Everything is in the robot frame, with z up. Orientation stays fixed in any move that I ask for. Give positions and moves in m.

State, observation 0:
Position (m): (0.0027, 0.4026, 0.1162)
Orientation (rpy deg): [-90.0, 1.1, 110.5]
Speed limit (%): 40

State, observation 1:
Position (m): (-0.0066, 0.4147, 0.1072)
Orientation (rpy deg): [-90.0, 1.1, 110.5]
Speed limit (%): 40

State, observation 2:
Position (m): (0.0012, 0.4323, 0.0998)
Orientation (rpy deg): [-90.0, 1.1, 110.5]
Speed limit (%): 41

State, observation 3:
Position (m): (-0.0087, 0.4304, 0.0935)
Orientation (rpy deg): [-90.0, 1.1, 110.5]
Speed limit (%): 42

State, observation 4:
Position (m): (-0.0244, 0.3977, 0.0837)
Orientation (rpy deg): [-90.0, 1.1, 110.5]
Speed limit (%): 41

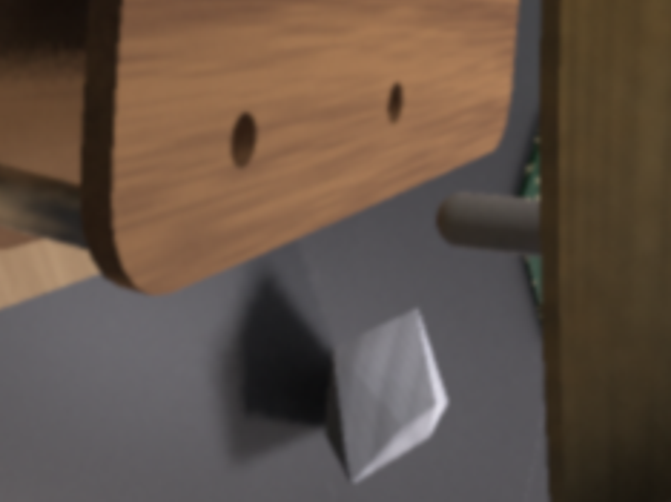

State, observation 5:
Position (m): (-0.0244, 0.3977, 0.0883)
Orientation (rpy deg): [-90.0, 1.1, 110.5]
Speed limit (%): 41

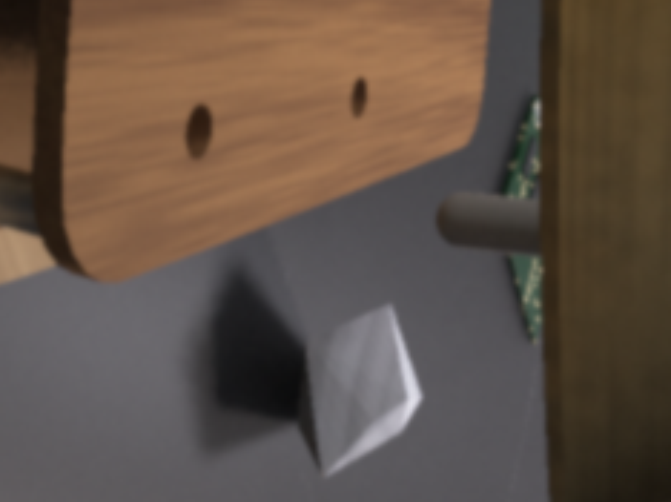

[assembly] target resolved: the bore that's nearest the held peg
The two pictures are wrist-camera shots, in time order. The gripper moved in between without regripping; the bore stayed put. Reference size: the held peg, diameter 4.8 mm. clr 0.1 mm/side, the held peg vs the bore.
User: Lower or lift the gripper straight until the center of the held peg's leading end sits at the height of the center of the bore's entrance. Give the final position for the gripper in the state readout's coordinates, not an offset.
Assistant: (-0.0244, 0.3977, 0.0654)

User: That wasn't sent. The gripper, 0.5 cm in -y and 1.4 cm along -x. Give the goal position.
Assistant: (-0.0384, 0.3927, 0.0883)

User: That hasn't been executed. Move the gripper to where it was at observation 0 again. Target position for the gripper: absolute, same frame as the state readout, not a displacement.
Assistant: (0.0027, 0.4026, 0.1162)
